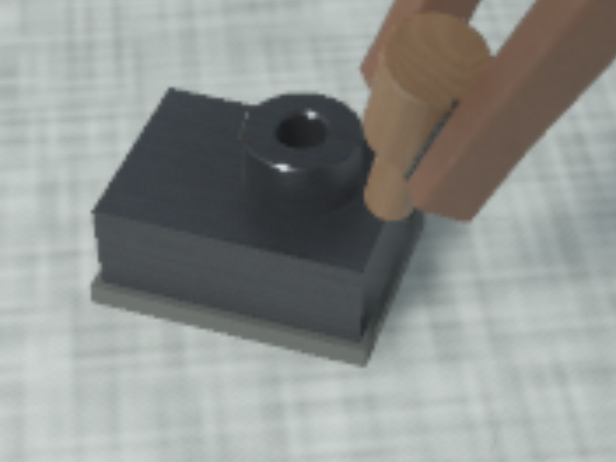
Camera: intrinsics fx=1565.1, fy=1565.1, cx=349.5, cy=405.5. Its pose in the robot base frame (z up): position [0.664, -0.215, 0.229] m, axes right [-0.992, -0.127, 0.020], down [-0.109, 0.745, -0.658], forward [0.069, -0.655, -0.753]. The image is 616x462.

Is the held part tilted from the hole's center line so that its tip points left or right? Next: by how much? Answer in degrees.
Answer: Left, 7 degrees

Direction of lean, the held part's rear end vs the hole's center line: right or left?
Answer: Right

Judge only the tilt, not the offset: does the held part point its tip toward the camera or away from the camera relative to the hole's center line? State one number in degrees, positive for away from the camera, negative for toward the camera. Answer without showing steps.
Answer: 20

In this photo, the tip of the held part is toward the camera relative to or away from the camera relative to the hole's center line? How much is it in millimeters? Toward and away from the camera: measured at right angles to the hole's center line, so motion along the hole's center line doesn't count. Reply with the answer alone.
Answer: Toward, 33.5 mm

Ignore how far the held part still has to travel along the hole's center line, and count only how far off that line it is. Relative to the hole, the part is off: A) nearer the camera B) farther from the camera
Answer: A

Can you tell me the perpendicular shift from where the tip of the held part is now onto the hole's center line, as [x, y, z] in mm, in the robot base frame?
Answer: [20.1, -31.4, 0.0]

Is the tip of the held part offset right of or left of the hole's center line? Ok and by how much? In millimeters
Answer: Right, 16.3 mm

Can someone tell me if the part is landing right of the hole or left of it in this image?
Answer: It's landing right of it.

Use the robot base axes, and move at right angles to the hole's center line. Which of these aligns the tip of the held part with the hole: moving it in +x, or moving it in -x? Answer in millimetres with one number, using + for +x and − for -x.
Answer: 20.1
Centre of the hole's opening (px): (302, 129)
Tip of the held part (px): (390, 197)
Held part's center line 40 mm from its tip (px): (434, 70)
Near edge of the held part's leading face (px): (388, 220)
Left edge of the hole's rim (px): (276, 128)
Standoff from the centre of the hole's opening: 12.5 mm
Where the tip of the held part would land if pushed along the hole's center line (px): (387, 250)
